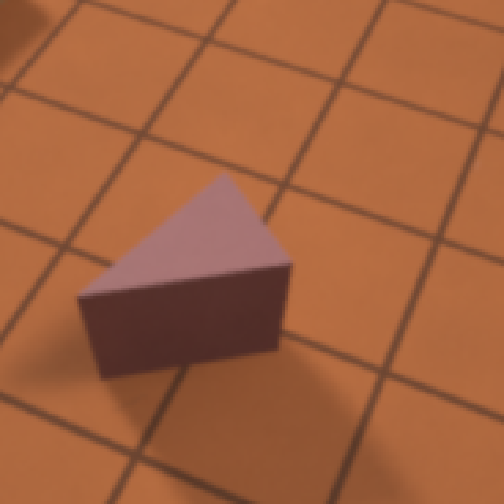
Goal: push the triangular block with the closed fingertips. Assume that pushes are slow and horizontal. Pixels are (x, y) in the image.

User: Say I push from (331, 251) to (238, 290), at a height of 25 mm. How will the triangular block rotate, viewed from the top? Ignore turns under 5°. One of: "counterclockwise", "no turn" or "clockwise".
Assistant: clockwise
